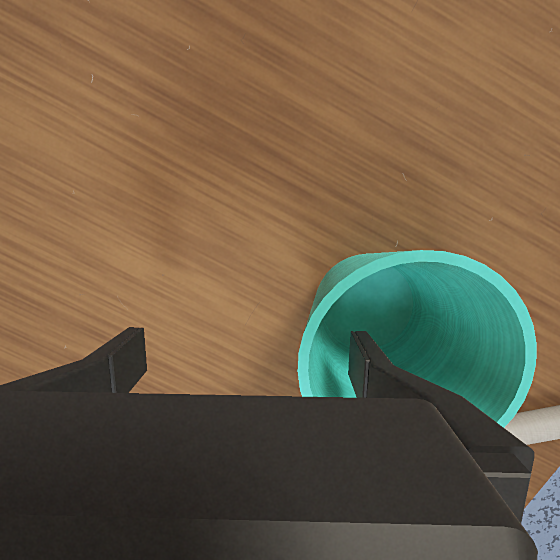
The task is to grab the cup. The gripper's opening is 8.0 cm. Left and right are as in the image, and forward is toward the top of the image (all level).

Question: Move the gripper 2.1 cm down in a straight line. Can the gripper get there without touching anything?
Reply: Yes.
